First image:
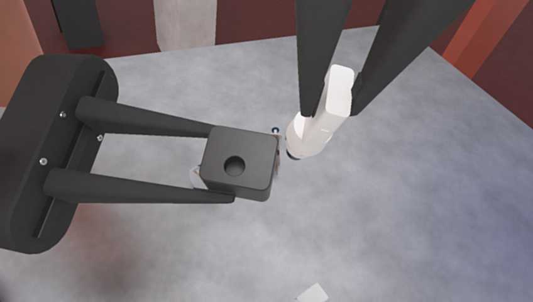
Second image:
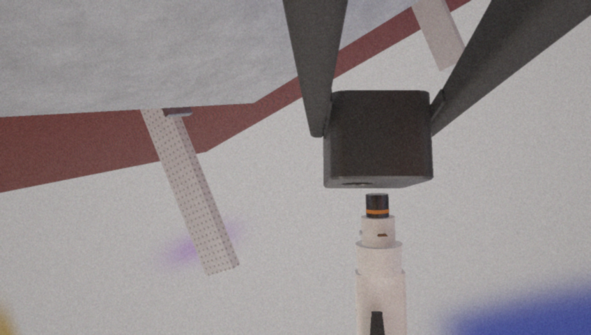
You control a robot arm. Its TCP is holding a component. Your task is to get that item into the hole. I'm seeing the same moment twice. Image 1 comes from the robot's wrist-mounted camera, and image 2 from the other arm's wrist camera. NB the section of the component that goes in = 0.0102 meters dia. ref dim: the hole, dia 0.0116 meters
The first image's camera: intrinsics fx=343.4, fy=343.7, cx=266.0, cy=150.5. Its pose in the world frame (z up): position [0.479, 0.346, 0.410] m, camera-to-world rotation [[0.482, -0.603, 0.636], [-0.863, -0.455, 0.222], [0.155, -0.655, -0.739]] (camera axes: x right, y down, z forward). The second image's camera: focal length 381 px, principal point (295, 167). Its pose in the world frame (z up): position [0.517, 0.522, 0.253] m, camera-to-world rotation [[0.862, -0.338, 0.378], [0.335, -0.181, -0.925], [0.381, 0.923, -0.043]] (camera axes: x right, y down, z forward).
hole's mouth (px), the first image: (234, 165)
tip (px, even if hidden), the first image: (294, 151)
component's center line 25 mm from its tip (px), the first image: (307, 134)
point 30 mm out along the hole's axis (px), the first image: (229, 146)
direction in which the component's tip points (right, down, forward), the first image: [-0.18, 0.35, 0.92]
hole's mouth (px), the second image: (357, 184)
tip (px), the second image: (376, 193)
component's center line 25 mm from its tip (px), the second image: (378, 249)
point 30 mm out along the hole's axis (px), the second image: (359, 268)
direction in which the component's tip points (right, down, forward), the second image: [-0.04, -1.00, -0.03]
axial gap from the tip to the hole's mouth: 1.6 mm
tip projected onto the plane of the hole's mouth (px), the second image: (376, 190)
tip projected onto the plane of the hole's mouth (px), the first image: (294, 152)
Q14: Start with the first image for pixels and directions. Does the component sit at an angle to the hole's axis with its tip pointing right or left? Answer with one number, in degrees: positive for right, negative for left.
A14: -9.9
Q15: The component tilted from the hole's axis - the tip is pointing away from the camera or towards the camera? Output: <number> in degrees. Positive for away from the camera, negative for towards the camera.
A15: -0.6
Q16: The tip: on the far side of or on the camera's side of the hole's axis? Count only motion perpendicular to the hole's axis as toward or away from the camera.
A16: far side
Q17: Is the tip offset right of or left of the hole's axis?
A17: right
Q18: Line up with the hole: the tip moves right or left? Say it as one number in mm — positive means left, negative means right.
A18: 33.6
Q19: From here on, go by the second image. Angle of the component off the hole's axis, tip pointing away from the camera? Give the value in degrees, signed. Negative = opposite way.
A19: -9.9
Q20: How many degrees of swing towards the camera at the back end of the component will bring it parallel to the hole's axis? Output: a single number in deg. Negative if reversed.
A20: 9.9
